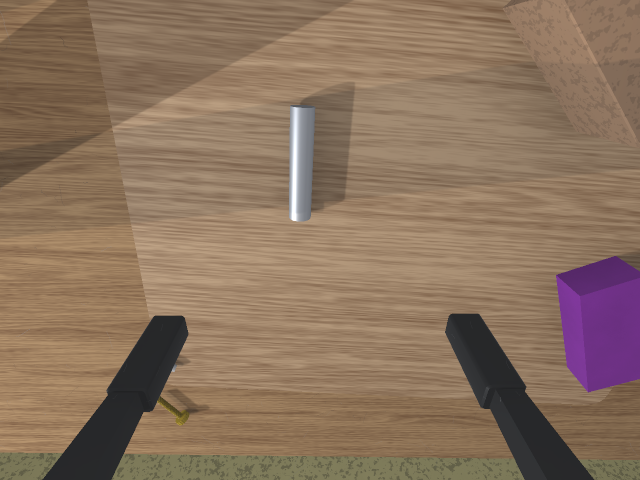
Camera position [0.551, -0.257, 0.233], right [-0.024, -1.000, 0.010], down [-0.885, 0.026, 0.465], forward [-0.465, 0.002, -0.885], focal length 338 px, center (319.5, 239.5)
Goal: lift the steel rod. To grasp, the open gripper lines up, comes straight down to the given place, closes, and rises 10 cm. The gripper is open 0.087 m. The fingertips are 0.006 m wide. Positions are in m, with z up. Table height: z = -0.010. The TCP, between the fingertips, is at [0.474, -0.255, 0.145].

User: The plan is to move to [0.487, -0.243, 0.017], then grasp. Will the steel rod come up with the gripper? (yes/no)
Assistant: no
